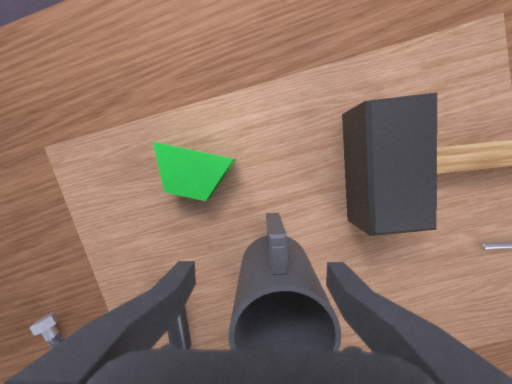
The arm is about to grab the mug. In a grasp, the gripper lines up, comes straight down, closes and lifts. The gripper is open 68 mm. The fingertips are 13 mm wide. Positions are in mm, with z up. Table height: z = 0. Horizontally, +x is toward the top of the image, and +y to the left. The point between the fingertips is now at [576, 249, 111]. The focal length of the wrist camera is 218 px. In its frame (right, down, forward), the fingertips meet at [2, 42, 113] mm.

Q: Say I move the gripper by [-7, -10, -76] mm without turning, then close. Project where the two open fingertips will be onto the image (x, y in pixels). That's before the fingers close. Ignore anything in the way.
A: [232, 235] and [310, 235]

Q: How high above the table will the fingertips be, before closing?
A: 35 mm

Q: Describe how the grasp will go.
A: It's held firmly, and lifts cleanly.

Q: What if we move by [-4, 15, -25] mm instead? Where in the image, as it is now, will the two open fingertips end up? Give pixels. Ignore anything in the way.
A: [184, 259] and [290, 260]

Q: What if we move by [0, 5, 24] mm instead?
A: [167, 302] and [333, 304]

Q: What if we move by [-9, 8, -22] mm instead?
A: [193, 269] and [302, 270]

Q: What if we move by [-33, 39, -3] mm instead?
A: [129, 326] and [250, 327]
